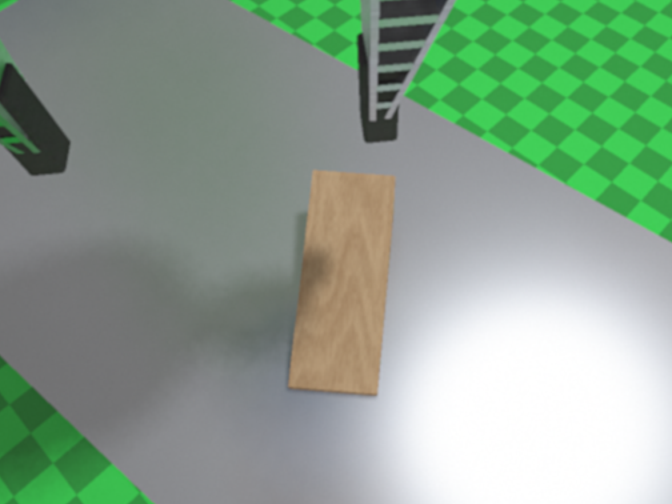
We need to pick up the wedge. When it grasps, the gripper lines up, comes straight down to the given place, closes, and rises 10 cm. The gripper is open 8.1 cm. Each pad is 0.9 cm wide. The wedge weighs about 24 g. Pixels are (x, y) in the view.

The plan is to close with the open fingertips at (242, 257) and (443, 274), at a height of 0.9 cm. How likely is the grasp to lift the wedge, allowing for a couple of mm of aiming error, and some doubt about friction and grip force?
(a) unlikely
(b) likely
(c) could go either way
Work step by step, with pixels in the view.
Way in: clear.
The fingers overlap it by 0.9 cm from their tips.
Width at the pads: 3.2 cm
Once gripped, the pads press on it head-on.
Weight: about 24 g
Center of mass: (347, 259), 0.3 cm horizontally from the middle of where it's gripped
The pads can hold that.
Answer: b
